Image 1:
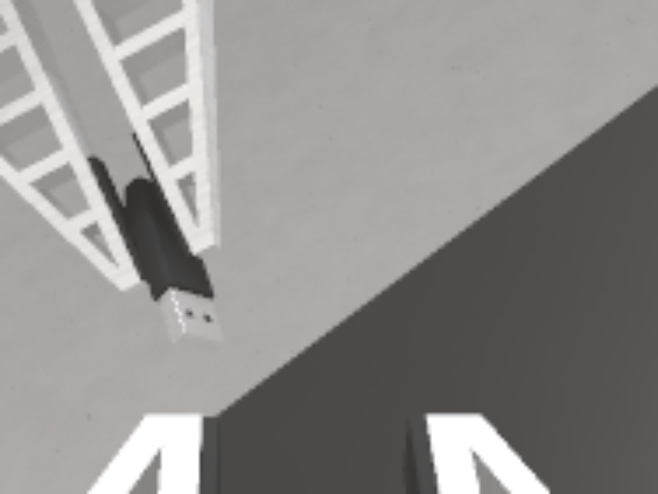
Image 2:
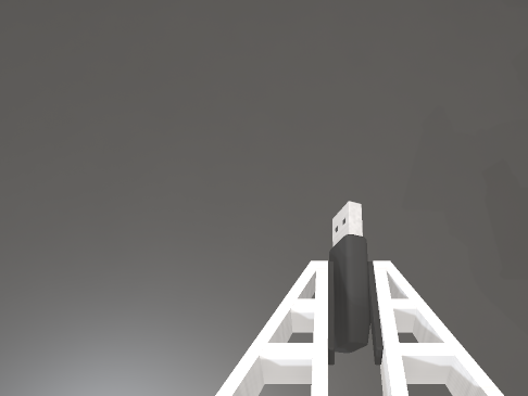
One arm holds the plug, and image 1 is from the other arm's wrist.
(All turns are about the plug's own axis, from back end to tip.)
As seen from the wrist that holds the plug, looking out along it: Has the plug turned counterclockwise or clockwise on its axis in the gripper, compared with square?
clockwise
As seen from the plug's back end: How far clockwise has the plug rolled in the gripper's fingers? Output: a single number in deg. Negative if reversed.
24
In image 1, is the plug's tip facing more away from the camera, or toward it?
toward
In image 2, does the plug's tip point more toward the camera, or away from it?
away
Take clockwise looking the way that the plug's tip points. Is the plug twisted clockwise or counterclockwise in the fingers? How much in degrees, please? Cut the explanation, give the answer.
clockwise, 24 degrees
